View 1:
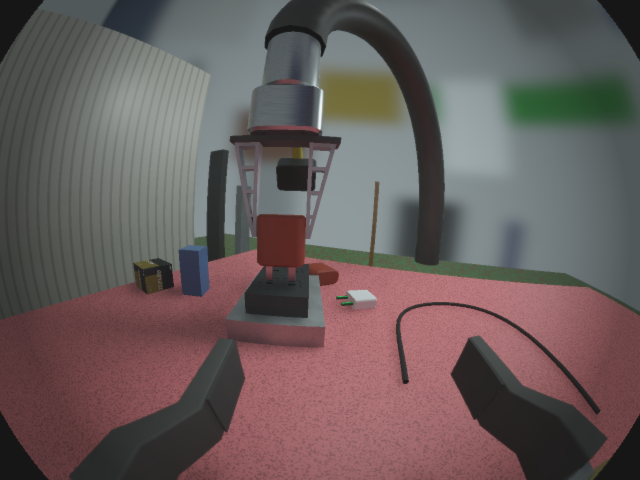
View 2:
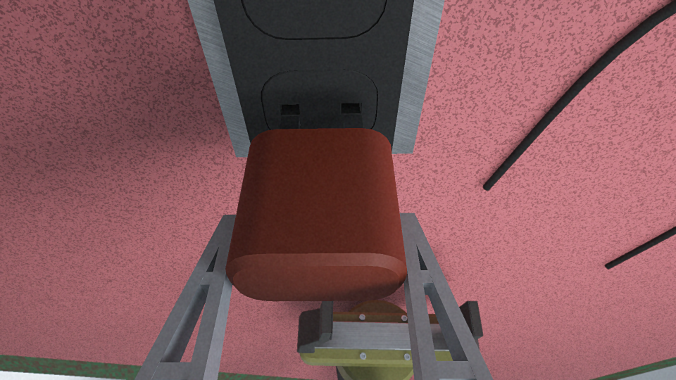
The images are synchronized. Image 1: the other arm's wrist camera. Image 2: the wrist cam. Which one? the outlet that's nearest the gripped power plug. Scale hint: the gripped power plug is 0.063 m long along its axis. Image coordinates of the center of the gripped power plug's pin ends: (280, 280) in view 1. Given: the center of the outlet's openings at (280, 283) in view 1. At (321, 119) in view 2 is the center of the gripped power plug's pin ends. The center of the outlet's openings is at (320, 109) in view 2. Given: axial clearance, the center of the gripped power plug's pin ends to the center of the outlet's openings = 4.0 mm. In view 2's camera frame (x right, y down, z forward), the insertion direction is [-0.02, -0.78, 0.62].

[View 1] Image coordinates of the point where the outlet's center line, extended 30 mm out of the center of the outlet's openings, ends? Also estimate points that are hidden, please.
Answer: (280, 254)
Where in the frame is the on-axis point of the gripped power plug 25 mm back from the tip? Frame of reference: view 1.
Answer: (280, 255)
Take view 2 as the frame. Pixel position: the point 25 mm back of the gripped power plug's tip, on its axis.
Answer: (320, 171)
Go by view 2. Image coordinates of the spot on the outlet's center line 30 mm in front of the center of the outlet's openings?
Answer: (319, 172)
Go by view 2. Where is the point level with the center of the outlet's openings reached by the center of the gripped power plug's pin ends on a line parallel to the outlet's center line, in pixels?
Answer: (321, 112)
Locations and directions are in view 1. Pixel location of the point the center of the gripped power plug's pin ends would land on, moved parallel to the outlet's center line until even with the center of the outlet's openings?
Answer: (280, 284)
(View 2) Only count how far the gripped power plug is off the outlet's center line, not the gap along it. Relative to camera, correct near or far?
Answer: Near
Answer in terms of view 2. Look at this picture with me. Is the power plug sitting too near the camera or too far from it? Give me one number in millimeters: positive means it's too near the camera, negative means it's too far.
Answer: -1.1 mm
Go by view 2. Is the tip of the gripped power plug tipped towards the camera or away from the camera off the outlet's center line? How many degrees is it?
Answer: 1° away
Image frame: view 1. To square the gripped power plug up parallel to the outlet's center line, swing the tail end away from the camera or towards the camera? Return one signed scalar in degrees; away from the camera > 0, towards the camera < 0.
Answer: -1
